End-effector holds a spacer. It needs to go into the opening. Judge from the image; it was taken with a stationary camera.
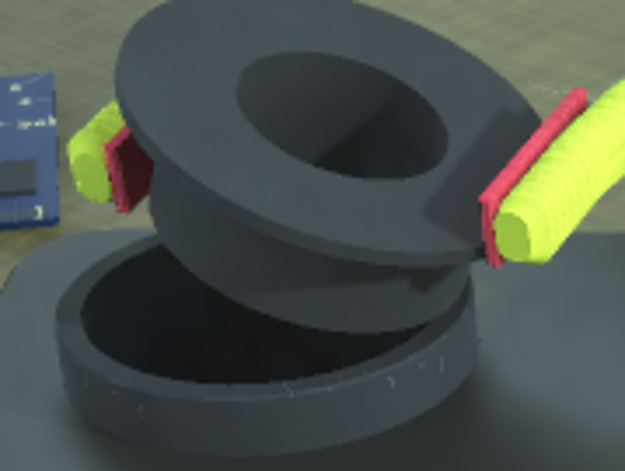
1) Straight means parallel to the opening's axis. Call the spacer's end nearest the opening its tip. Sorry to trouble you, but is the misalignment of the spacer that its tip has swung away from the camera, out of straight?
Yes
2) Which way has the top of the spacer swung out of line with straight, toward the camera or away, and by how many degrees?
Toward the camera, 10.9°
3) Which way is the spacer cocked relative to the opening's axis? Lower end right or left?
Left
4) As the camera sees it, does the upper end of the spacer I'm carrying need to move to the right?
No
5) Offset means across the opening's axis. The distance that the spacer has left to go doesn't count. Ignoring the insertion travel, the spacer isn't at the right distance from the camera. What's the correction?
Bring it closer to the camera.
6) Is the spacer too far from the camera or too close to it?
Too far from the camera, by 2.0 mm.
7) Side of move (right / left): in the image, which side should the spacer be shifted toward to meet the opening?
Left
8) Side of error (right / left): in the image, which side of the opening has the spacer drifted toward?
Right
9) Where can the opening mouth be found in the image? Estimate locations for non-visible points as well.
(265, 298)
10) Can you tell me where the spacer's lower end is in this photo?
(310, 231)
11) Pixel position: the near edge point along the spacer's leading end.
(314, 327)
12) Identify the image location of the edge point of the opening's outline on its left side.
(81, 317)
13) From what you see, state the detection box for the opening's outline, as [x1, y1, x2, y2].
[81, 220, 446, 383]
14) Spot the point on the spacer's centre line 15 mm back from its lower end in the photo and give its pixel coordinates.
(339, 129)
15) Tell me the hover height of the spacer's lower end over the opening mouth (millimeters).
7.3 mm
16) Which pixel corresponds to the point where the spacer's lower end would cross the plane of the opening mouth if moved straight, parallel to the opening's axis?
(317, 285)
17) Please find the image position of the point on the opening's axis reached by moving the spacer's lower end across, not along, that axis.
(257, 244)
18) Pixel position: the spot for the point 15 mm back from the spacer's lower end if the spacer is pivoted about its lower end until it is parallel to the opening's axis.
(295, 115)
